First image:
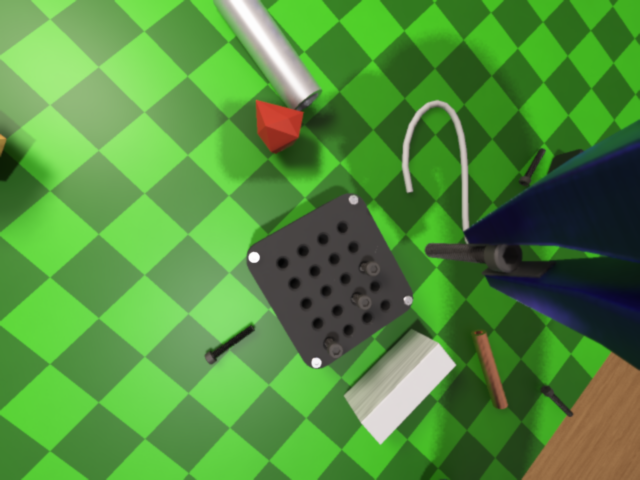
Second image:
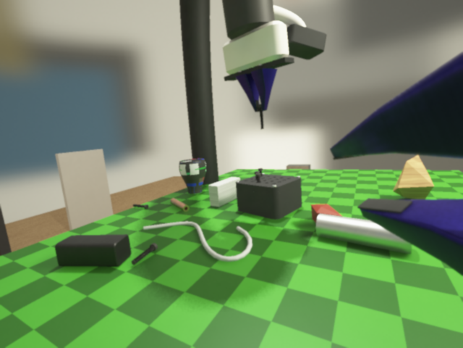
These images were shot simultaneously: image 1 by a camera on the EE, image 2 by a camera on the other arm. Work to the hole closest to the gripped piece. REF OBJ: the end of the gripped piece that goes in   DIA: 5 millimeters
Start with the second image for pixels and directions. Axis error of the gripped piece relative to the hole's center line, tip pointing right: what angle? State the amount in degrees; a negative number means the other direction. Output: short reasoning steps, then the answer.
Tip at x=262, y=129
30 mm back along its center line: x=260, y=106
If it were straight, that would be at x=260, y=106
The difference has a component of 0.2 px left
At about 0.75 px/mm, that's 0.2 / 0.75 = 0.3 mm
Its rear end leans asin(0.3 / 30) = 1° that way, so its tip points right
So: 1

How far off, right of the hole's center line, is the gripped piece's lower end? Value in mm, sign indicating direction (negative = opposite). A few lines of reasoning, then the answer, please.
Tip at x=262, y=129, hole at x=265, y=182
Gap along the axis ≈ 74.8 mm
Pushed straight in, it lands at x=265, y=183
Its miss has a component of 0.4 px left
Scale that way ≈ 0.72 px/mm
Offset = 0.4 / 0.72 = 0.6 mm
So: -0.6

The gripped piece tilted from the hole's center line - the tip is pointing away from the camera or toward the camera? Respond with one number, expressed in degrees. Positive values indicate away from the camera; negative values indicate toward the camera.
-1

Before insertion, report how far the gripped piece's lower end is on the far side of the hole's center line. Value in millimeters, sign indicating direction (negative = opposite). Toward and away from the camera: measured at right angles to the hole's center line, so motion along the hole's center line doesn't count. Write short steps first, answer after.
The second image: tip at x=262, y=129, hole at x=265, y=182
The first image: tip at x=430, y=250, hole at x=354, y=247
Let g be the gap along the axis, d the offset away from the second image's camera, and s the offset to the right in the second image
s ≈ -0.5 mm
In the second image it looks 72.8 mm out along the axis: 0.98 g + 0.22 d = 72.8
In the first image it looks -0.4 mm across the axis (down is positive): 0.94 d - 0.34 s = -0.4
Solving: g = 74.4 mm, d = -0.6 mm
So: -0.6

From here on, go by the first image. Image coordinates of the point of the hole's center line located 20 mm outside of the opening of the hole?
x=367, y=248

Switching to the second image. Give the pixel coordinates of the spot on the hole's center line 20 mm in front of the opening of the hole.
x=265, y=168

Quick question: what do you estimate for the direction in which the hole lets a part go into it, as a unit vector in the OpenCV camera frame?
[0.08, 0.98, 0.15]

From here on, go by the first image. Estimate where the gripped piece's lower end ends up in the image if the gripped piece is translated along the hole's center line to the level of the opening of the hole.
x=355, y=247
